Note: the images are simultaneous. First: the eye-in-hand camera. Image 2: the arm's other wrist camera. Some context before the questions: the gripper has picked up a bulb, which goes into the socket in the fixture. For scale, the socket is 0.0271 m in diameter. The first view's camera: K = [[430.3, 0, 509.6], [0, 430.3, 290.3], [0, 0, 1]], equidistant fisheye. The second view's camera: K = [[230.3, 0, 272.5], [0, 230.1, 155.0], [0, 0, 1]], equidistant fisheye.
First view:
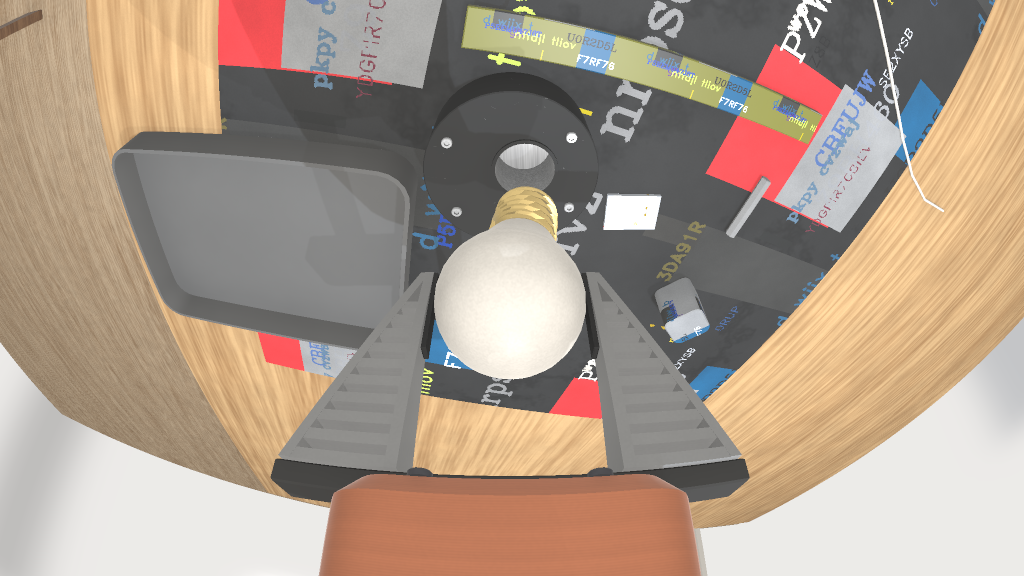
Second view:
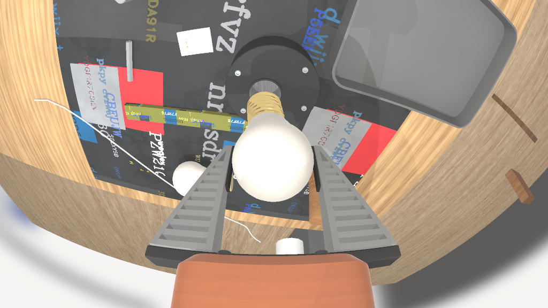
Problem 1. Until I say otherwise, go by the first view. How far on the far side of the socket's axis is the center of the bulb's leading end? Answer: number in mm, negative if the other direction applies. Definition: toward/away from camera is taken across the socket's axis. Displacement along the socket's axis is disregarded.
5

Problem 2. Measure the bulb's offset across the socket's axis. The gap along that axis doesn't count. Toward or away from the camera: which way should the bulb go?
Toward the camera

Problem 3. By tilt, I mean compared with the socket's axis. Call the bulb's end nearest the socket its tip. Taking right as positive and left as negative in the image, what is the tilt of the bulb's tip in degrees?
7°

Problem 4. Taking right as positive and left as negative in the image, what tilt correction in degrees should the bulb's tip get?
-7°

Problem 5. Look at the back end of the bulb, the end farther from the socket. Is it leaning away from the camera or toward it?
Toward it

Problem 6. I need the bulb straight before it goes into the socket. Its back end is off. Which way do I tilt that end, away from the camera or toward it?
Away from the camera.
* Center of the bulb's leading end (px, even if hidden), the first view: [526, 212]
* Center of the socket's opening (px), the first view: [524, 170]
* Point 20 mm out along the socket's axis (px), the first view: [526, 193]
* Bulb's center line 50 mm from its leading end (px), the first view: [512, 292]
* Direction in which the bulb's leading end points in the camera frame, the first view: [0.12, -0.65, 0.75]
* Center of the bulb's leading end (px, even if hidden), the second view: [263, 105]
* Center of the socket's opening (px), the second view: [265, 94]
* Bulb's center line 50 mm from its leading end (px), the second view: [271, 154]
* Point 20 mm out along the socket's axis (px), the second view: [264, 106]
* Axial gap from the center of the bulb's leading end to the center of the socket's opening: 26 mm
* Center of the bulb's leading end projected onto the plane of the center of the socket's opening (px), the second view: [264, 89]
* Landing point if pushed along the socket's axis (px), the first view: [525, 180]

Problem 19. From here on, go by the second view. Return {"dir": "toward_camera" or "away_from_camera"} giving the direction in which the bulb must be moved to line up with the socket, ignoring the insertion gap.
{"dir": "away_from_camera"}

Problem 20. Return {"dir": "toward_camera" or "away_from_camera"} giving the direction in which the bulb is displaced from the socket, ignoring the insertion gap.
{"dir": "toward_camera"}
